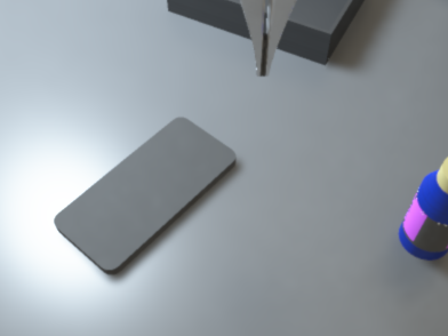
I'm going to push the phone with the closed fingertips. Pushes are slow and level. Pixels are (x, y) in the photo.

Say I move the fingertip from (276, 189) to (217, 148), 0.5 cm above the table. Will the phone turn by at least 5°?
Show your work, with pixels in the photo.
In the photo, it goes mostly left.
The center of mass is at (149, 189).
The push's line passes above the center of mass.
Pushing left, above the center of mass, turns it counterclockwise.
Answer: Yes.
